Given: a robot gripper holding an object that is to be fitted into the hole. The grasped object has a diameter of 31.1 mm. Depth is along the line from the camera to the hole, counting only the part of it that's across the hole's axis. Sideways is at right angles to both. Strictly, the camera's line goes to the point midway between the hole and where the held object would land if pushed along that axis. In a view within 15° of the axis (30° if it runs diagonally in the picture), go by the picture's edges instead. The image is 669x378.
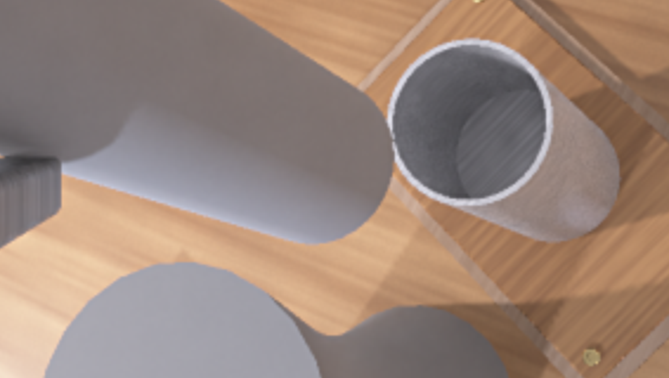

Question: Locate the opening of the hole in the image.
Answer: (467,121)
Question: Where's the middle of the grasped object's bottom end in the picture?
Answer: (314,159)
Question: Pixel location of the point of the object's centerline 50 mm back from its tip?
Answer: (191,103)
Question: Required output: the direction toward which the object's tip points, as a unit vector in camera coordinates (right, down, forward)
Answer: [0.43, 0.28, 0.86]
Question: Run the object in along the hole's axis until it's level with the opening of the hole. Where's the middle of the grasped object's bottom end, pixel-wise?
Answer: (391,189)
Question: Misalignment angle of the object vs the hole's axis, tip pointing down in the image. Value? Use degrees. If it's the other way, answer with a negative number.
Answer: 1
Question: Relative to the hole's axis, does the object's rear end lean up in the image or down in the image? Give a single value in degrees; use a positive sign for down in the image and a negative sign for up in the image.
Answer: -1
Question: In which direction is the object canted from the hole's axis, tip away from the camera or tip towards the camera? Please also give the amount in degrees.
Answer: Towards, 1°
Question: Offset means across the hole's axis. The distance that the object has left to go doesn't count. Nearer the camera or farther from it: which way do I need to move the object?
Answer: Nearer the camera.
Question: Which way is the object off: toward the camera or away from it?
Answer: Away from the camera, 8.6 mm.
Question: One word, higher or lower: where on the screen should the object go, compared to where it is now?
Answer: higher
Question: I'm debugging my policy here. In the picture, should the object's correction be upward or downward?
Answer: Upward
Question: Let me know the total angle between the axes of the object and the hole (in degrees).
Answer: 2°
